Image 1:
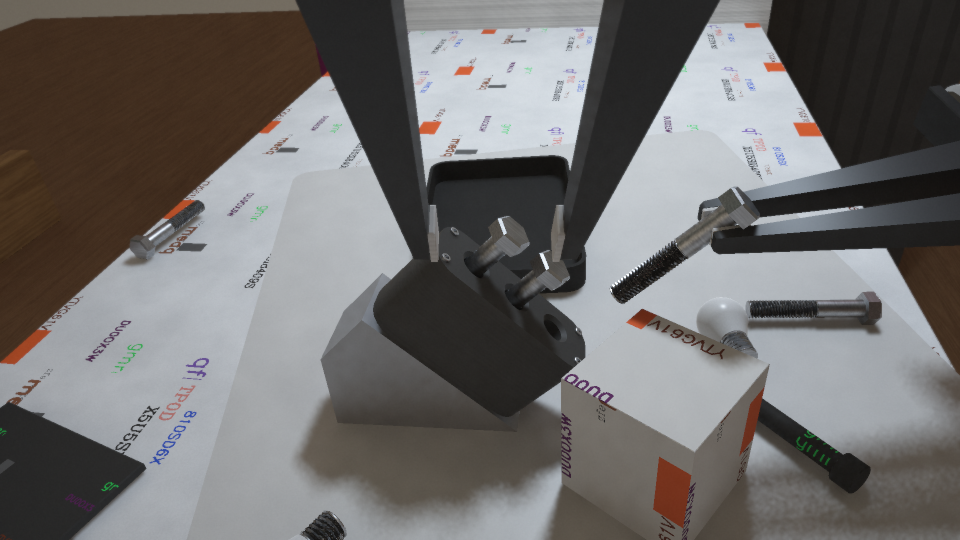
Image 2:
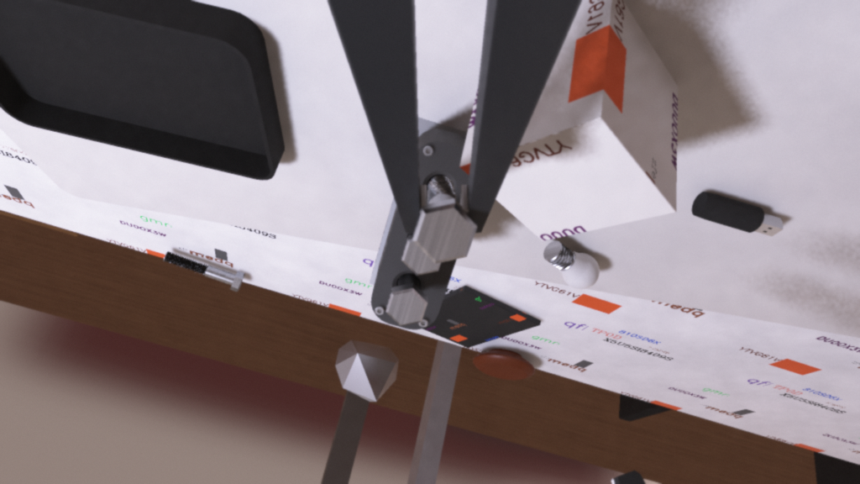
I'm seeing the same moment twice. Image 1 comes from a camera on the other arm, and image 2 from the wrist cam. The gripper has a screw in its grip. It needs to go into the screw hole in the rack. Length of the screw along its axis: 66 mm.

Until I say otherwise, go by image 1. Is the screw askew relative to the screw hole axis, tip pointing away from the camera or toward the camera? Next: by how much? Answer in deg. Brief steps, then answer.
If it were straight, the screw would be seen about 68° from end-on
It's seen about 68° from end-on
Its tail end leans 68 - 68 = 0°
Final answer: 0°
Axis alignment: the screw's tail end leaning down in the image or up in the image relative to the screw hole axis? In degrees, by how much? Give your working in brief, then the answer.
Tip at [616, 295]
50 mm back along its center line: [712, 226]
If it were straight, that would be at [711, 225]
The difference has a component of 1.7 px down in the image
At about 2.54 px/mm, that's 1.7 / 2.54 = 0.7 mm
Its tail end leans asin(0.7 / 50) = 1° that way, so its tip points up in the image
Final answer: down, 1°
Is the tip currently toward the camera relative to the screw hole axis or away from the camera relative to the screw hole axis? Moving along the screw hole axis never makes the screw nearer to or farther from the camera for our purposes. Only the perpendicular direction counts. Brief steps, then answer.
Image 1: tip at [616, 295], screw hole at [555, 327]
Image 2: tip at [440, 187], screw hole at [439, 188]
Let g be the gap along the axis, d the offset away from image 1's camera, and s the offset downward in image 1
s ≈ 4.7 mm
In image 1 it looks 29.8 mm out along the axis: 0.88 g + 0.47 d = 29.8
In image 2 it looks -0.1 mm out along the axis: 0.21 g - 0.75 d - 0.62 s = -0.1
Solving: g = 31.2 mm, d = 5.0 mm
Final answer: away
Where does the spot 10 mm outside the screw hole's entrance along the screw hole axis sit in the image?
[571, 315]
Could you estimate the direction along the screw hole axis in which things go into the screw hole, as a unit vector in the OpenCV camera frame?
[-0.65, 0.57, 0.50]
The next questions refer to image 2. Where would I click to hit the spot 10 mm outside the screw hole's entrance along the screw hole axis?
[439, 193]
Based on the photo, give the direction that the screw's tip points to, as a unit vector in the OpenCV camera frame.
[0.00, -0.28, 0.96]
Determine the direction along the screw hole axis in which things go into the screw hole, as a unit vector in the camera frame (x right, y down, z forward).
[0.00, -0.30, 0.95]
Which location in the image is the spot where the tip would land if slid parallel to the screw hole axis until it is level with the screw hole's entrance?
[439, 172]
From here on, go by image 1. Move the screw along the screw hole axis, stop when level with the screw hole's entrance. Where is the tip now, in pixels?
[565, 333]
